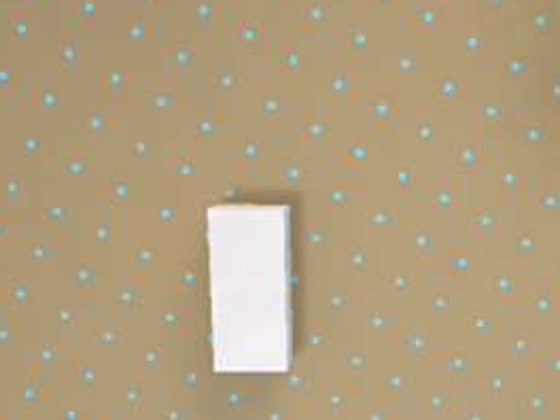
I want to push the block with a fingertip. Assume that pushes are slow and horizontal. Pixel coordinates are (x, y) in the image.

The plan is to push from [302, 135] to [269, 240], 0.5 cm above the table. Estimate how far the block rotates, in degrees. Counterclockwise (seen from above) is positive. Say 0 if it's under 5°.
0
